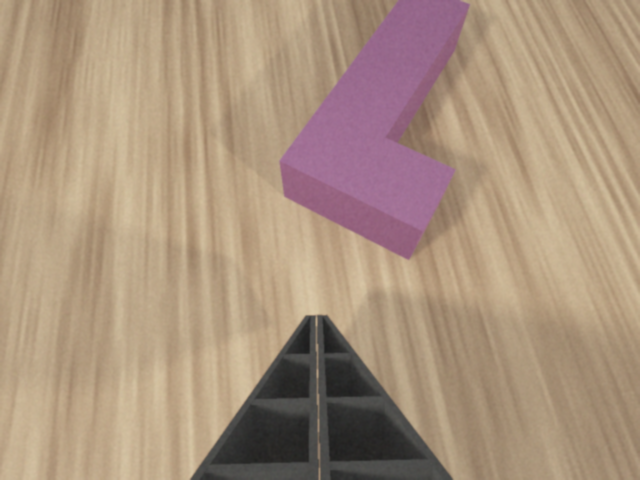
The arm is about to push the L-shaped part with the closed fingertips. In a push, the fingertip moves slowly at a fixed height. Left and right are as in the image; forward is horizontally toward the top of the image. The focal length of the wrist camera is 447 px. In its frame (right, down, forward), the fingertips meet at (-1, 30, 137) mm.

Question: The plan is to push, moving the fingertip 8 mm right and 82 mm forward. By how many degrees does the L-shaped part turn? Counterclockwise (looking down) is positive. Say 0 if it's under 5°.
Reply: -12

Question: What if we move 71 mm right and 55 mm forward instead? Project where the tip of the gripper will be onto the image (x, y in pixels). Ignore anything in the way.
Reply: (514, 186)
